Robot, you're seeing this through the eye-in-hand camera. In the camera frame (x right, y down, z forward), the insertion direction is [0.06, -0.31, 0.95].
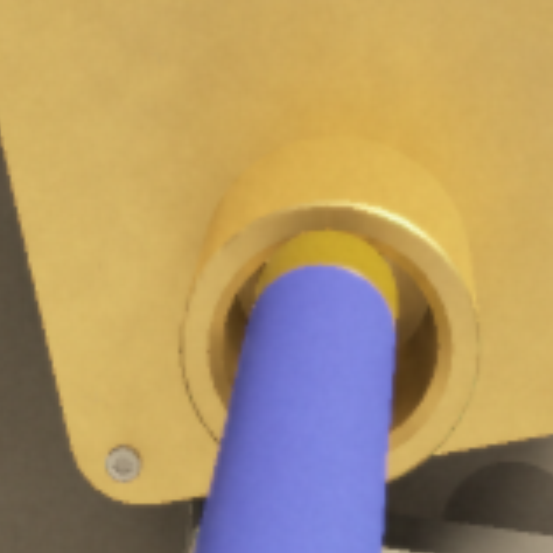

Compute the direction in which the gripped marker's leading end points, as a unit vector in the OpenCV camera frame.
[0.08, -0.35, 0.93]

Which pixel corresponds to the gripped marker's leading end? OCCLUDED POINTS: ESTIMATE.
[327, 296]

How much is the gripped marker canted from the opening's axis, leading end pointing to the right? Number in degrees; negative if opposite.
1

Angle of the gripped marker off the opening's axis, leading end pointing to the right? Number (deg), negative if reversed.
1

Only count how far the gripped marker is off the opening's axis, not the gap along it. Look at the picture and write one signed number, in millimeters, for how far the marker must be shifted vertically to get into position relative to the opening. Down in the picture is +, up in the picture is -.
+6.3 mm

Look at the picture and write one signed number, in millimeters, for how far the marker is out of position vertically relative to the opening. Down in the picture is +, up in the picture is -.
-6.3 mm

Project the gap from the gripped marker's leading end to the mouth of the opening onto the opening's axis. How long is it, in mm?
Unclear when looking along the axis: roughly 0 to 11 mm. A side view would help.

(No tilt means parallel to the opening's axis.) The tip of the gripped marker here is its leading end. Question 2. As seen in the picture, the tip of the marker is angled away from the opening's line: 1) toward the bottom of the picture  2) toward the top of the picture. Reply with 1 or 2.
2

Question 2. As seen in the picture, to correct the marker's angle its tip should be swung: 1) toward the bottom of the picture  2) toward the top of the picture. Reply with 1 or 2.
1

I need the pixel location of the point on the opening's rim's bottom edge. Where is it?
[328, 454]

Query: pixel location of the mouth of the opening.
[329, 350]

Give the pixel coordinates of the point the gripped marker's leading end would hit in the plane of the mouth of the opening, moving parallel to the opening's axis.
[327, 288]

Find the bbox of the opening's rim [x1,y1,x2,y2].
[221, 244, 438, 454]

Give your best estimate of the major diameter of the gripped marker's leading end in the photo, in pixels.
120 px

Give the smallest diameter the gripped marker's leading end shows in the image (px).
115 px

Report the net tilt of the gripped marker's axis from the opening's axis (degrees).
3°
